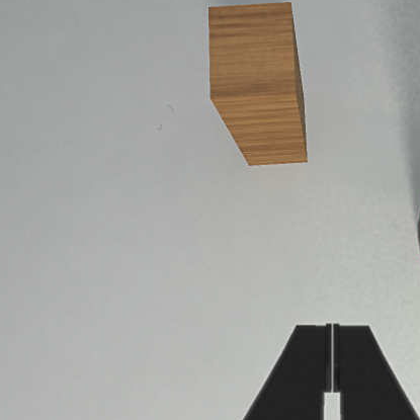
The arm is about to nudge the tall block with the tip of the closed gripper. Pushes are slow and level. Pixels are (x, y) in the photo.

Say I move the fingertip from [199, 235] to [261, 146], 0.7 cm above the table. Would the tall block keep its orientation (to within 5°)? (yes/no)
yes
